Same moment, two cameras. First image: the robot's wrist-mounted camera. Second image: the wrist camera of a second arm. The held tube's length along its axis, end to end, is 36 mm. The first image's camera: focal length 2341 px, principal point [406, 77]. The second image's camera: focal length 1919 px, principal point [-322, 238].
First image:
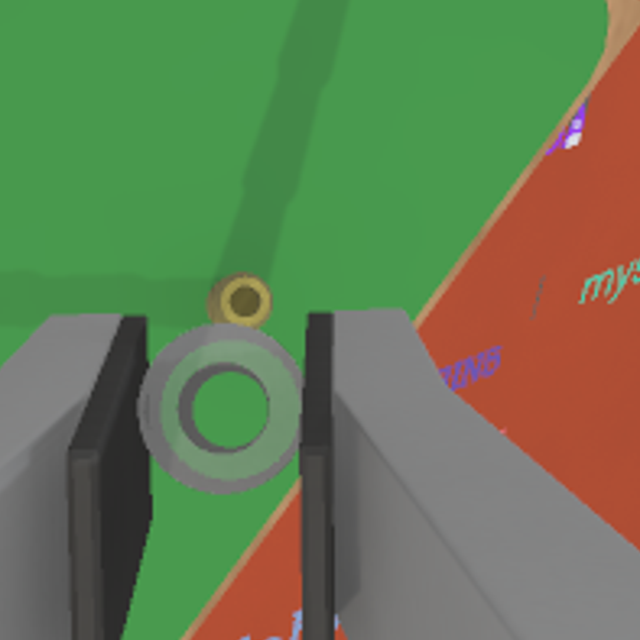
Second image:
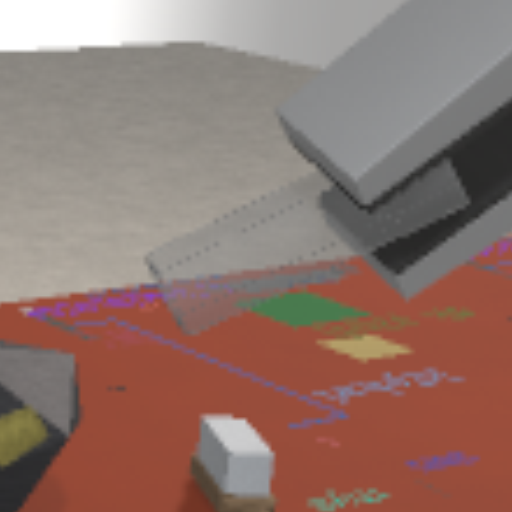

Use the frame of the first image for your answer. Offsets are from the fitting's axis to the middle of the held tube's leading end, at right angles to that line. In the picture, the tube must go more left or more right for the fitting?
More right
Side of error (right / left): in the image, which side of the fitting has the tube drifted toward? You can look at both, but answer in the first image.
Left
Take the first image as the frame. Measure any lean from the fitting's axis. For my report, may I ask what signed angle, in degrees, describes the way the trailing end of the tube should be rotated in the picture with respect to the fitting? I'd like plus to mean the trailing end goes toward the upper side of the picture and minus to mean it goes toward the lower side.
-2°
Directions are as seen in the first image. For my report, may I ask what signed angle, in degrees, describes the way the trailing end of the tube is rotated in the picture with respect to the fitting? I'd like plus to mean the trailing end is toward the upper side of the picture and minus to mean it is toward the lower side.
+2°
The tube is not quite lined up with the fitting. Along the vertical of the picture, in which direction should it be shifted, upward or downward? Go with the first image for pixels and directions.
Upward
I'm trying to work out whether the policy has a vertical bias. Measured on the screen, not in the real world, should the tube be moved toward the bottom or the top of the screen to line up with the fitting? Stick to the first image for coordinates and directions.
Top
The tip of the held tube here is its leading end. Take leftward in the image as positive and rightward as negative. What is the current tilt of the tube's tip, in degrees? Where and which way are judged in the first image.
-3°
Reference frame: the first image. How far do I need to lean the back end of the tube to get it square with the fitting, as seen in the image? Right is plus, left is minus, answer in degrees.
3°
